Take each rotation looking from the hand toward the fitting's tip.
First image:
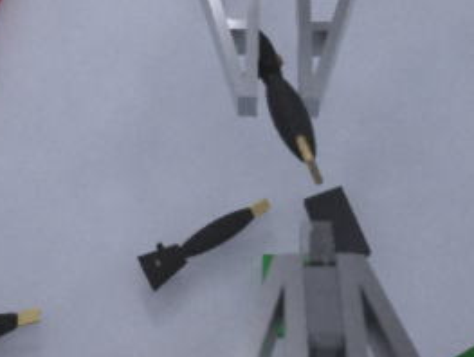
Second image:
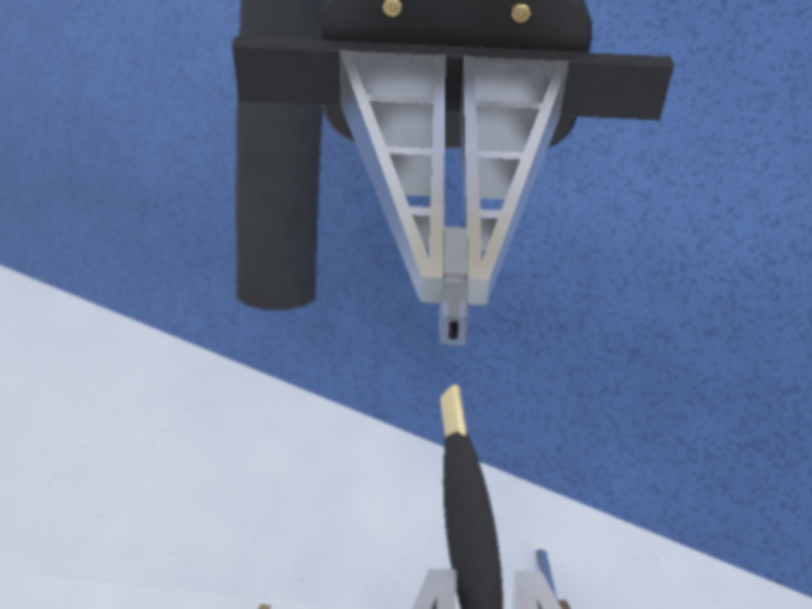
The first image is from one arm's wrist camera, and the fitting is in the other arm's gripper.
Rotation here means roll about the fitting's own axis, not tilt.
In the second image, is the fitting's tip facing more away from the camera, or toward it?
away

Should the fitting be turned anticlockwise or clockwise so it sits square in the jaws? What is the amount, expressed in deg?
anticlockwise, 24.0°
